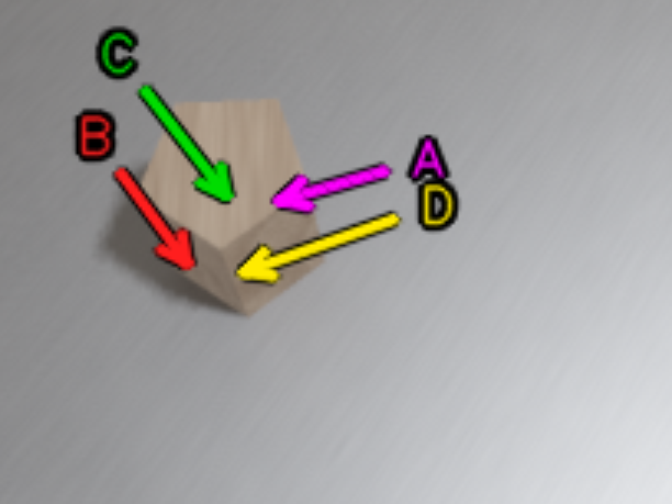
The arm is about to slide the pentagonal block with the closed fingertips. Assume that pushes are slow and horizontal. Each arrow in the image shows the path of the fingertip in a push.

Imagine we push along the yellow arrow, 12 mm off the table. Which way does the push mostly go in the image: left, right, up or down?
left

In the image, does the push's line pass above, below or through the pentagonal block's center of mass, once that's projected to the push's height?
Below it

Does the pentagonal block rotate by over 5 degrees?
Yes.
